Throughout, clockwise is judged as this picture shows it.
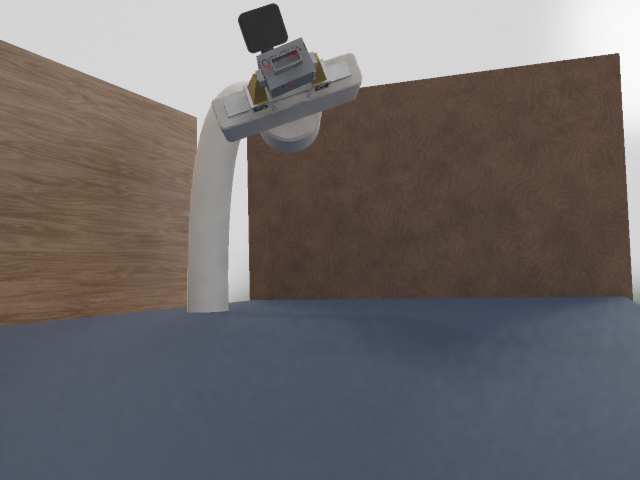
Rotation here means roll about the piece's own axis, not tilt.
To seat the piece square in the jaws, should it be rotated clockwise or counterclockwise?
clockwise
